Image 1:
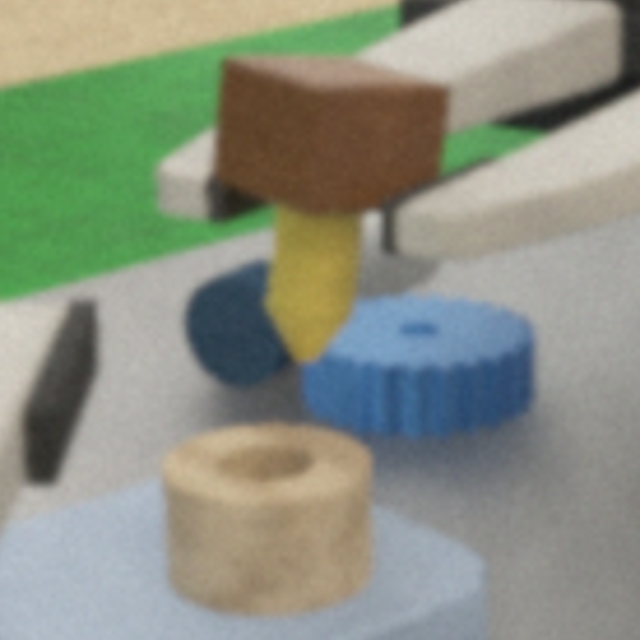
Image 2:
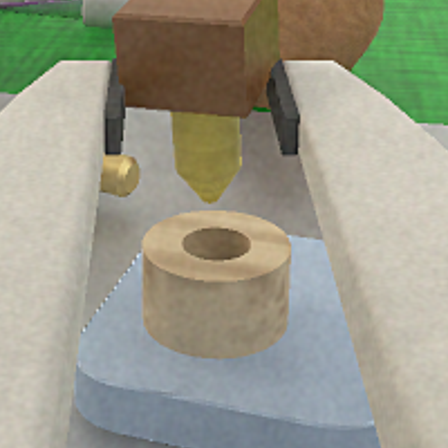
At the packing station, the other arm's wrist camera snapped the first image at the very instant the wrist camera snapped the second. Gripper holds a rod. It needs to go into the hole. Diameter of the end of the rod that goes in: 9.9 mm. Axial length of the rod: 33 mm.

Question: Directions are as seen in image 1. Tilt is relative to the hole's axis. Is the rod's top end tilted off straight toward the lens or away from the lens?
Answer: Away from the lens, 3 degrees.

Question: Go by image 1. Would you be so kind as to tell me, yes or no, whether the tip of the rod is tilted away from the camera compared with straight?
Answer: No

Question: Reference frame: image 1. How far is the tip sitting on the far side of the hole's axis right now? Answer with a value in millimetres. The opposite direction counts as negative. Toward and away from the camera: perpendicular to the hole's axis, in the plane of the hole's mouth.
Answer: 4.3

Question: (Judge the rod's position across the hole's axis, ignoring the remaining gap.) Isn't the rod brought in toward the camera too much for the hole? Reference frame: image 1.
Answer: No

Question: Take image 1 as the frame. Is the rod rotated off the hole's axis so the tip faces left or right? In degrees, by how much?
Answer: Left, 7 deg

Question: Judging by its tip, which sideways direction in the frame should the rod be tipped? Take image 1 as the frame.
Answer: Right
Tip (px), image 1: (305, 359)
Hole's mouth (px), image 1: (267, 462)
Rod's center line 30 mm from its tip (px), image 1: (333, 97)
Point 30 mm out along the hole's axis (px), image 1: (260, 206)
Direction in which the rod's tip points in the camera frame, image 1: [-0.11, 0.95, 0.28]
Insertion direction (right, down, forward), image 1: [0.01, 0.94, 0.33]
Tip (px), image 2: (210, 198)
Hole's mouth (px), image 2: (216, 243)
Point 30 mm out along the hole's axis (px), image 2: (219, 64)
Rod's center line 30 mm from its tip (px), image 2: (198, 14)
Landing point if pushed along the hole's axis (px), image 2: (209, 262)
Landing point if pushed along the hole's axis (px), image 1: (306, 447)
